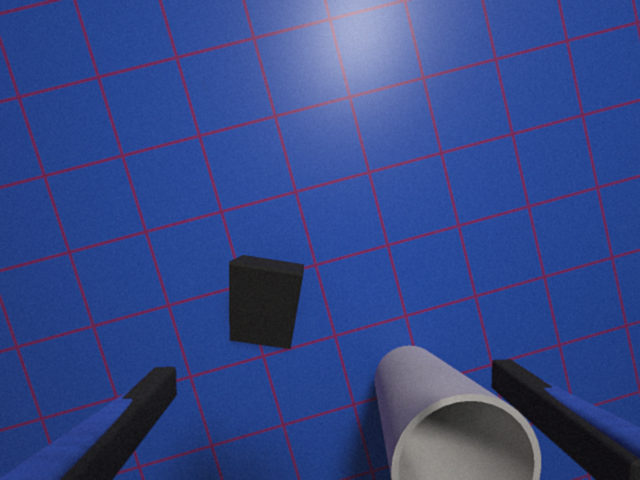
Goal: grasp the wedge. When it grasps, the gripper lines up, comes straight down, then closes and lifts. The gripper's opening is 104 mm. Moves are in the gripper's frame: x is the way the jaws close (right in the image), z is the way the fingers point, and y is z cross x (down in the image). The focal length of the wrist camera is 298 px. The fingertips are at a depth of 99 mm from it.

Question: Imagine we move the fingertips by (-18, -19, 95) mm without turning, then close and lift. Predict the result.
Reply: It slips out of the fingers as they lift.

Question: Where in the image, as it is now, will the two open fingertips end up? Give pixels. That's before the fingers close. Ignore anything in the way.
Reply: (213, 274) and (375, 273)

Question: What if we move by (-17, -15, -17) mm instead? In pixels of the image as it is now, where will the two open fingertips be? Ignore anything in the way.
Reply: (82, 361) and (471, 353)

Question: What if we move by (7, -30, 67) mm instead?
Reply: (241, 261) and (430, 260)

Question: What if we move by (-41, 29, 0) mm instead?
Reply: (48, 470) and (368, 459)
